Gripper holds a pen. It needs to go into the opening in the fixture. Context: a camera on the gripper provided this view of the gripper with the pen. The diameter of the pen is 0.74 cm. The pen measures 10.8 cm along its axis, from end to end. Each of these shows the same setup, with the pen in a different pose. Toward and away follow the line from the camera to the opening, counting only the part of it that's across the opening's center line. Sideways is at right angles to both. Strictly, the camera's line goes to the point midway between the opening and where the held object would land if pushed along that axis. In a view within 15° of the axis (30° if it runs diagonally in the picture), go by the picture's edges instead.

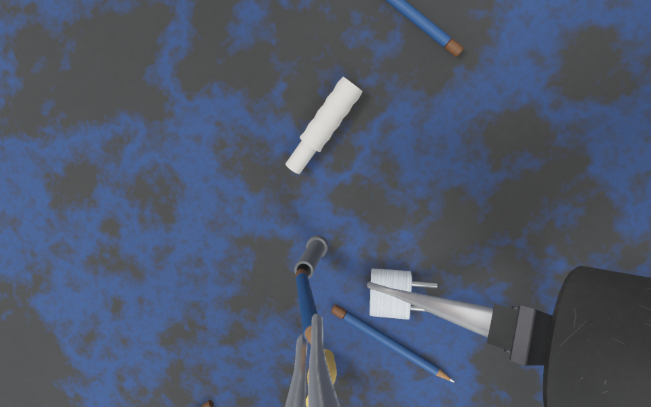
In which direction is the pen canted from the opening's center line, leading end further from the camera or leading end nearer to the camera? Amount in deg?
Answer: Further, 15 degrees

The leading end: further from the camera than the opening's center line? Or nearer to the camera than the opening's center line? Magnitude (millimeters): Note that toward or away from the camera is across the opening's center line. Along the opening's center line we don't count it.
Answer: Further, 2.0 mm

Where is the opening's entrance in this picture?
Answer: (303, 270)

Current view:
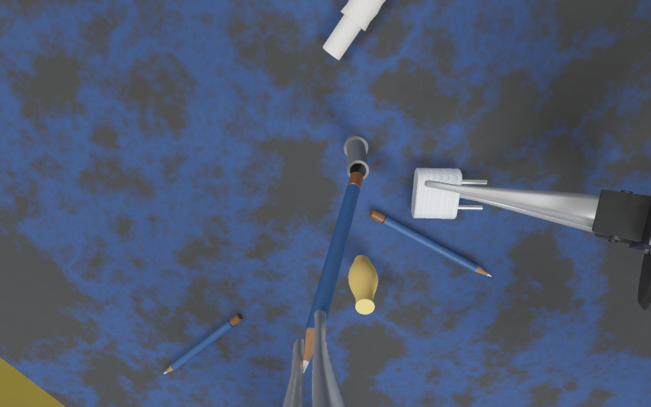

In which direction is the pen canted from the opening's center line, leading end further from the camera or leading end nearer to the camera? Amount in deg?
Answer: Nearer, 21 degrees

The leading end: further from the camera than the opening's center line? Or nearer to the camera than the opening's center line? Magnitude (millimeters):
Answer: Further, 1.1 mm

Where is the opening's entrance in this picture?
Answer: (357, 170)

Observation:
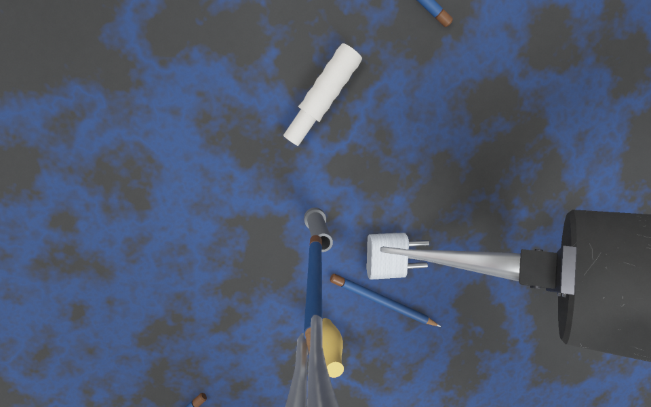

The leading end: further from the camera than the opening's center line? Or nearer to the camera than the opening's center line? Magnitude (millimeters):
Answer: Nearer, 4.4 mm

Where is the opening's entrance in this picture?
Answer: (323, 242)

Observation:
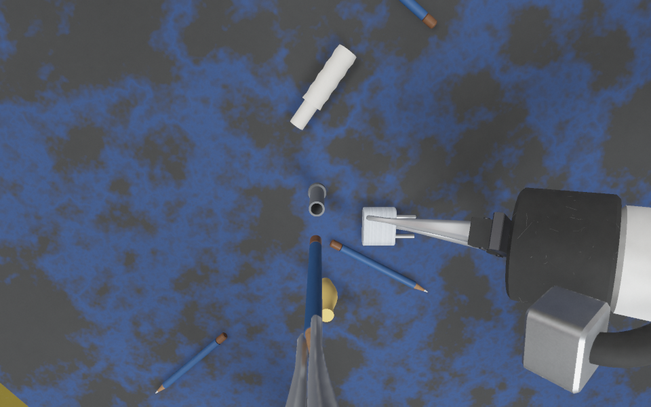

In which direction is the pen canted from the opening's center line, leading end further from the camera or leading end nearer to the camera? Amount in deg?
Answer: 0 degrees

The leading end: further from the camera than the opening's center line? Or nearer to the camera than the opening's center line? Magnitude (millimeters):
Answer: 0.0 mm

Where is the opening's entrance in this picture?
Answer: (316, 209)

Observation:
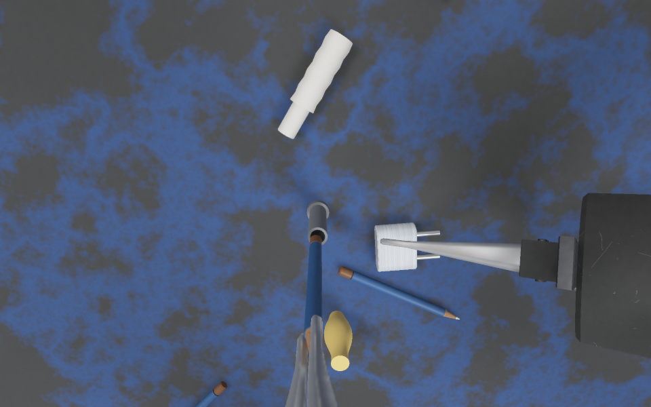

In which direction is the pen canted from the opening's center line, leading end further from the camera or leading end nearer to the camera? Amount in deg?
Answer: 0 degrees

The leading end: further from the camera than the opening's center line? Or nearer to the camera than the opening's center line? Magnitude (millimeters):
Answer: Further, 2.1 mm

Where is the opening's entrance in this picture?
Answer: (317, 236)
